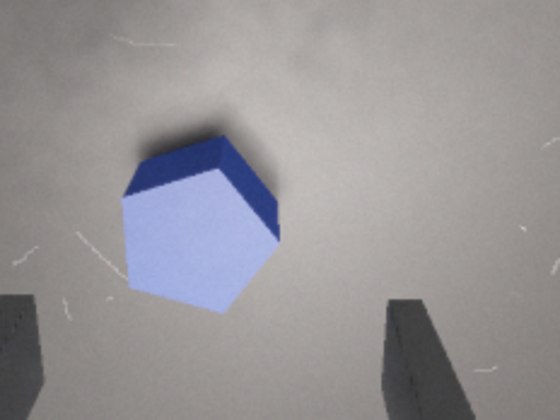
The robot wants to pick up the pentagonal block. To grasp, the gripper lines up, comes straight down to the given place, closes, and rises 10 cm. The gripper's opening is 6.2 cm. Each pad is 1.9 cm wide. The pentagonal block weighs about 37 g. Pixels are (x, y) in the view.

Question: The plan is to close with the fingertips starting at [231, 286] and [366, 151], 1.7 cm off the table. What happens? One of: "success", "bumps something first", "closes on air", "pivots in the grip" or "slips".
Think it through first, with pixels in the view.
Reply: Way in: a finger hits the pentagonal block at [206, 287].
Answer: bumps something first
